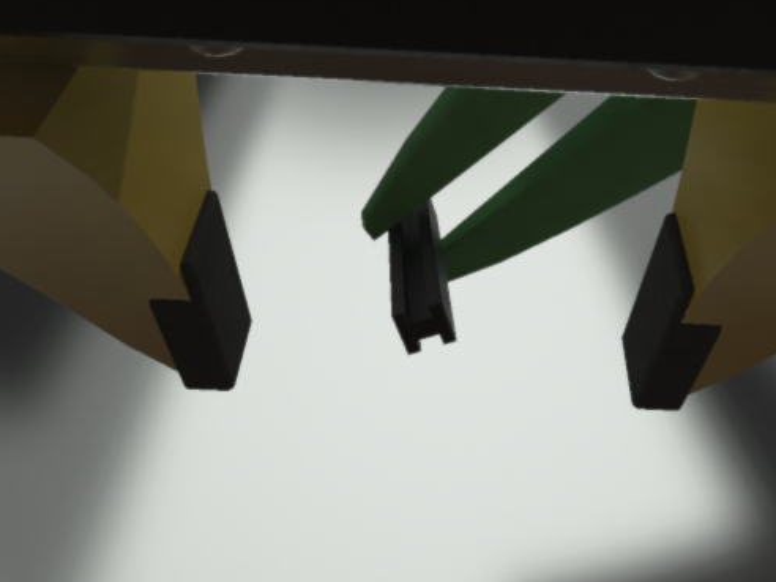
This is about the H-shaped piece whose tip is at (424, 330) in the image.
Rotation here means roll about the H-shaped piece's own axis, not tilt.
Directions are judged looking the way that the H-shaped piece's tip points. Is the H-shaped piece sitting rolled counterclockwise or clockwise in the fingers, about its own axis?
Counterclockwise
